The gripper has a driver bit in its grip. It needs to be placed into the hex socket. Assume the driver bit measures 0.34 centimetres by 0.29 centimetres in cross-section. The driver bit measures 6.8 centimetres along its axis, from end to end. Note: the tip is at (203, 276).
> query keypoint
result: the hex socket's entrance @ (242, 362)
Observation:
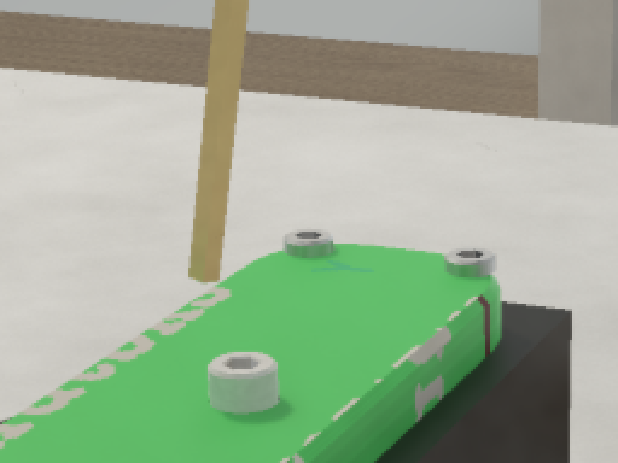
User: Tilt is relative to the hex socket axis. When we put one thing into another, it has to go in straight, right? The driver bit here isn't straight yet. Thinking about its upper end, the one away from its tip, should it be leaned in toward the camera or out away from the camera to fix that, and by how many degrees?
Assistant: Out away from the camera, 7.6 degrees.
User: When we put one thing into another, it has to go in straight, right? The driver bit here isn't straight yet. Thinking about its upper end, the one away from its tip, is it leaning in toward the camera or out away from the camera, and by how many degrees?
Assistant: In toward the camera, 7.6 degrees.
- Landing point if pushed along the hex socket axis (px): (212, 392)
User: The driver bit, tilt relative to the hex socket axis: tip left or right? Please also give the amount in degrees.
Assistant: 8.9° left
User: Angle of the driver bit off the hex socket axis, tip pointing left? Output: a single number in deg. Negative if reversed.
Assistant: 8.9
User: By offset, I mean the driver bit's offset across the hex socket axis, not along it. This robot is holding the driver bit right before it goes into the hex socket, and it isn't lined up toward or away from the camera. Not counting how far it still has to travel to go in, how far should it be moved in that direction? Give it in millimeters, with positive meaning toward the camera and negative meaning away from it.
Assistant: -8 mm
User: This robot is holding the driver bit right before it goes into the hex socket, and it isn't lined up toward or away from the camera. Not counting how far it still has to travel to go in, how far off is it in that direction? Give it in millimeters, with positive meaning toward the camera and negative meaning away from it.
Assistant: +8 mm
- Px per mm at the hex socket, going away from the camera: 3.6
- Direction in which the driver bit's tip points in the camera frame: [-0.17, 0.82, 0.54]
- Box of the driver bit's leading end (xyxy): [187, 269, 219, 284]
